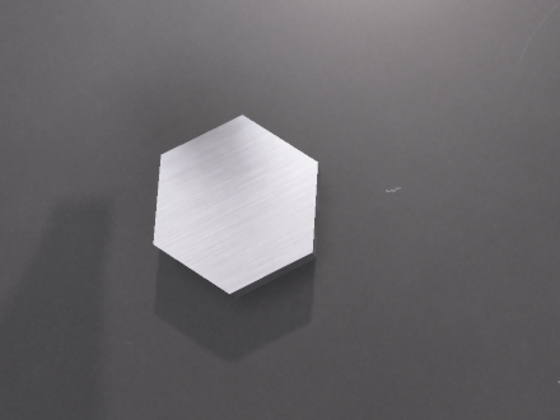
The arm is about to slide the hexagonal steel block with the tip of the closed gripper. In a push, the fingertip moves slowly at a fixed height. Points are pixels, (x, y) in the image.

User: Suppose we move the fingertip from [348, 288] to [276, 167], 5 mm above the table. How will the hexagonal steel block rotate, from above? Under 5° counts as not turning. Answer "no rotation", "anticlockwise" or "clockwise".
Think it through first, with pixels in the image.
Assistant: In the image, it goes mostly up.
The center of mass is at [240, 207].
The push's line passes right of the center of mass.
Pushing up, right of the center of mass, turns it counterclockwise.
Answer: anticlockwise
